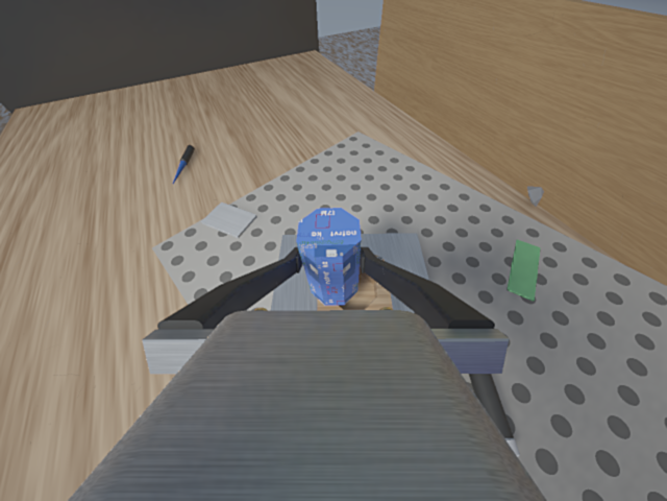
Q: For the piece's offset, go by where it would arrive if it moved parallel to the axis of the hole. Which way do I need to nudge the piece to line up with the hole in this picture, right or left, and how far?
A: Right, 16.0 mm
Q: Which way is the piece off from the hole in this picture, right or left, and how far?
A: Left, 16.0 mm
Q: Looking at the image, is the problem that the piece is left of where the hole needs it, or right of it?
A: It's left of it.
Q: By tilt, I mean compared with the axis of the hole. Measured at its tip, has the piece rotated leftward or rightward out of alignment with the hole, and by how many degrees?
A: Rightward, 2°
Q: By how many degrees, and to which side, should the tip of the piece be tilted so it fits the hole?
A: 2° to the left
